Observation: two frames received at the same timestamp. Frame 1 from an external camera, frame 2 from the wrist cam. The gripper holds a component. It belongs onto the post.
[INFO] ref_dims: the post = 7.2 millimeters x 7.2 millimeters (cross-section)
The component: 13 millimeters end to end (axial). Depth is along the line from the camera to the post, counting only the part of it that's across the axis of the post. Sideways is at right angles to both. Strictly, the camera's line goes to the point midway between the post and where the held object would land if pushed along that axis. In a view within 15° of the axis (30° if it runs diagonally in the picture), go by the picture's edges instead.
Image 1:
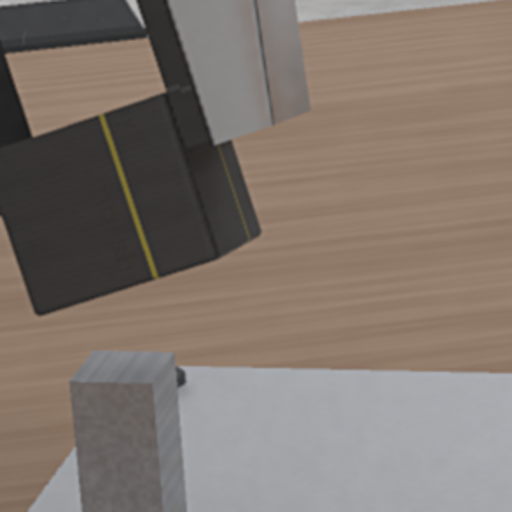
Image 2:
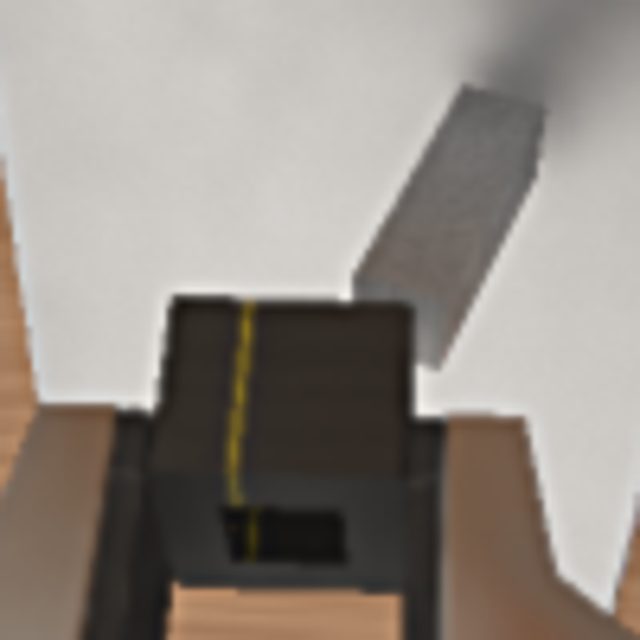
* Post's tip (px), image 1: (122, 366)
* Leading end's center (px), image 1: (152, 275)
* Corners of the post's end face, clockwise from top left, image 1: (93, 350), (174, 352), (152, 383), (69, 381)
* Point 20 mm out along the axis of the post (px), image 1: (102, 135)
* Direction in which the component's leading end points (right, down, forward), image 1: [0.32, 0.94, 0.09]
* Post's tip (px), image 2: (397, 323)
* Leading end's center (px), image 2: (300, 364)
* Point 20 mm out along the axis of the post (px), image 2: (293, 519)
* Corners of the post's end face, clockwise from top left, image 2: (353, 273), (447, 301), (440, 371), (350, 344)
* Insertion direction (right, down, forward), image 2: [0.30, -0.71, 0.64]
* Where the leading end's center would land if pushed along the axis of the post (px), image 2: (347, 282)
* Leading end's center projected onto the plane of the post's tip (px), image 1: (160, 379)
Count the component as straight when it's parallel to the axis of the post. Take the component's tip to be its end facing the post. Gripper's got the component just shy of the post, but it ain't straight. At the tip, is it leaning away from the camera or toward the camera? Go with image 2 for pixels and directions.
Toward
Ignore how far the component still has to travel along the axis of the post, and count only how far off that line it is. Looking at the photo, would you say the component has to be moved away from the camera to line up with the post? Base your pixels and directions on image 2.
Yes
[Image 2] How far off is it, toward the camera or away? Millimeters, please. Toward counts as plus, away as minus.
+1 mm
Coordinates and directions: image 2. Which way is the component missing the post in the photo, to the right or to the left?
It's missing it to the left.
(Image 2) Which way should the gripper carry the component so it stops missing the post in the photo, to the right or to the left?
It should carry it to the right.
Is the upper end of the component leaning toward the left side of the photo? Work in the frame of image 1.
Yes
